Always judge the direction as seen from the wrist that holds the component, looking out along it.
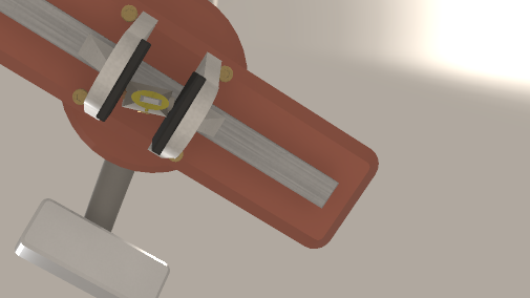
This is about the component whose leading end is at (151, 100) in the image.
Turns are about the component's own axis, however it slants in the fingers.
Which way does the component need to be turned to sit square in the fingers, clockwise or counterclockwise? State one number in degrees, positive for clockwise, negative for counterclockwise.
-18.4
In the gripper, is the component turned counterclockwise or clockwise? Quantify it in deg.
clockwise, 18.4 degrees
